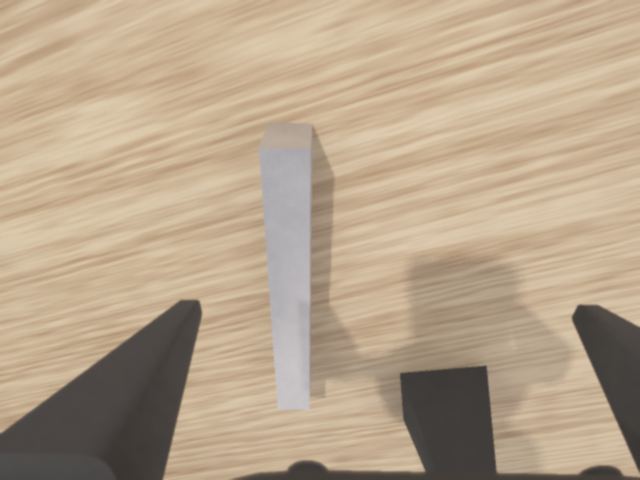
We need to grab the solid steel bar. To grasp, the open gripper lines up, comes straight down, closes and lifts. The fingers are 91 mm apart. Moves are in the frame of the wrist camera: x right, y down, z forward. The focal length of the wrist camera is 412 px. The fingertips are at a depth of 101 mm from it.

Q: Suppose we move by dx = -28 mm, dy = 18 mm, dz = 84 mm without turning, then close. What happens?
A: The fingers miss it, and close on air.
